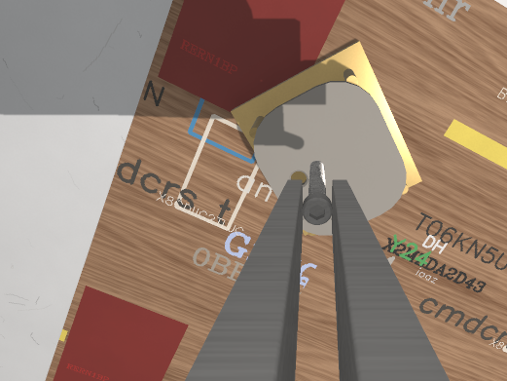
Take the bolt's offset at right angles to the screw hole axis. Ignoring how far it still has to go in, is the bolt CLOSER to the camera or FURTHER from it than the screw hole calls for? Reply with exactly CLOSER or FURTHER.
CLOSER

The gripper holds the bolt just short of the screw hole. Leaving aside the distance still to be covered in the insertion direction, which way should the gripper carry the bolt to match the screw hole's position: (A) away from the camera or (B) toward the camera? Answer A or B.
A

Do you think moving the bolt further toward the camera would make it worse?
Yes

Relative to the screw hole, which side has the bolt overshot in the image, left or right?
Right

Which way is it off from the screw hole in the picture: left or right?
Right
